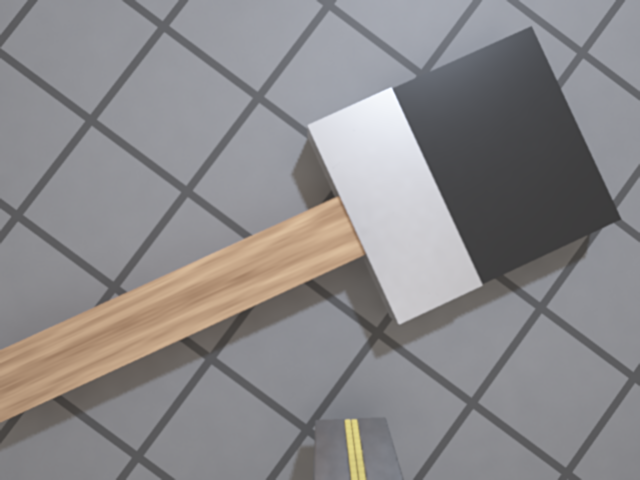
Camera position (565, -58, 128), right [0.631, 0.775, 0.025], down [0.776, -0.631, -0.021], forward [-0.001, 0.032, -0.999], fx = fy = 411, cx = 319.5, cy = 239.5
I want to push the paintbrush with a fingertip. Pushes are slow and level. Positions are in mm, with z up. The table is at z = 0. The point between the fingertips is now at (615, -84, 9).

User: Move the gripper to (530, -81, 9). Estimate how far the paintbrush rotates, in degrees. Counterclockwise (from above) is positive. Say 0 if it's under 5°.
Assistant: -27

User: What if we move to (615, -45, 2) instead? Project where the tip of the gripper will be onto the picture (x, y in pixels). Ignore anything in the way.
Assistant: (445, 348)
